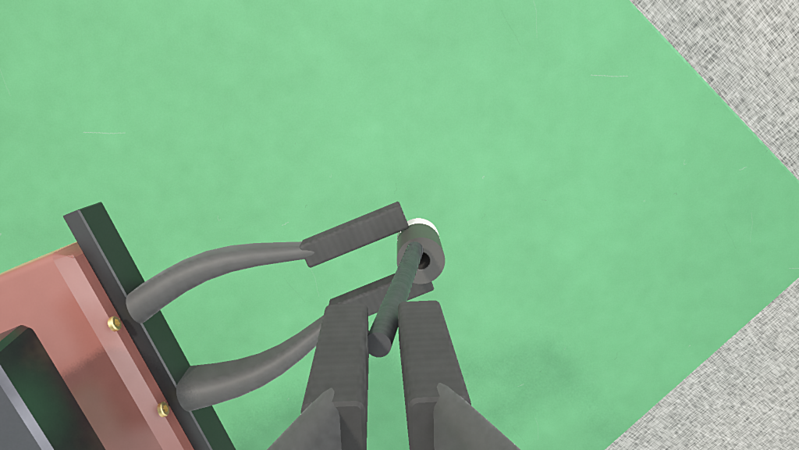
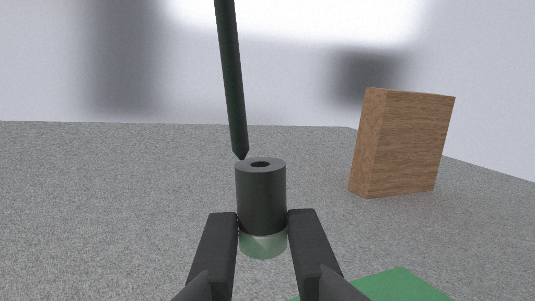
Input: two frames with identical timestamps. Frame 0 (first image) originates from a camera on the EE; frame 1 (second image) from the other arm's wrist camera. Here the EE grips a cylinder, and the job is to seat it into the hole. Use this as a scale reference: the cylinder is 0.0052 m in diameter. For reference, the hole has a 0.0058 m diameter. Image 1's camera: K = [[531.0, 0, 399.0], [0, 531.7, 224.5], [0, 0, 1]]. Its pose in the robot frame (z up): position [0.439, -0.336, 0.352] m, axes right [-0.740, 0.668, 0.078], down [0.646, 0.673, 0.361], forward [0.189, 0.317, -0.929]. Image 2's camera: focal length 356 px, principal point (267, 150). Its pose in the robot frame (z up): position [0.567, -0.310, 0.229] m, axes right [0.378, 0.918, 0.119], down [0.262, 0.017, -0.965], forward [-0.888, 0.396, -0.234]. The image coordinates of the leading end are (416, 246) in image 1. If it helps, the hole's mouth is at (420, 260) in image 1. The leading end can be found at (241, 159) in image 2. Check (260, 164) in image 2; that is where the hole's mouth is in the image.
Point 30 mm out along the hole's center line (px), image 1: (425, 295)
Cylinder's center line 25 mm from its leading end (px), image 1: (405, 272)
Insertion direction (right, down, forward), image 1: [0.00, -0.23, 0.97]
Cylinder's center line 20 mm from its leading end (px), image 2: (234, 93)
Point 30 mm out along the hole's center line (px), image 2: (255, 60)
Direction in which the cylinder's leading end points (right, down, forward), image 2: [0.08, 0.92, 0.39]
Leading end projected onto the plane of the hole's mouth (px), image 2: (242, 164)
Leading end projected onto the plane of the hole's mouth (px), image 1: (415, 245)

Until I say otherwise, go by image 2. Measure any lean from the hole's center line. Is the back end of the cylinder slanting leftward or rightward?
It slants leftward.

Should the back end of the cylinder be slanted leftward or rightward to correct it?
It should be slanted rightward.

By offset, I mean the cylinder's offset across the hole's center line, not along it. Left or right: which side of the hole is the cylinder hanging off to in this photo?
left

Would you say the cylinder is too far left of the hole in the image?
Yes

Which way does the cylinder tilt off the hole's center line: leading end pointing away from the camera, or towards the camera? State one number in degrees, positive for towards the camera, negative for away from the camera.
-7

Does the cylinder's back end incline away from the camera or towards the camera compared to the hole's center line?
Towards

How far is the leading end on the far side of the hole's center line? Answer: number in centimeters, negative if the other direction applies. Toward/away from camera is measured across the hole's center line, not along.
0.1

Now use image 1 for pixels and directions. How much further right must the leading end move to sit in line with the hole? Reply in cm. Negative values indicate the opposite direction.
0.1

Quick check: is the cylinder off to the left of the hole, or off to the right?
It's off to the left.

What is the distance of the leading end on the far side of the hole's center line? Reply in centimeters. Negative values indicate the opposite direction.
-0.5

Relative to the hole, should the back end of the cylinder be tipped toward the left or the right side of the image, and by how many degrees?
Toward the right side, 8 degrees
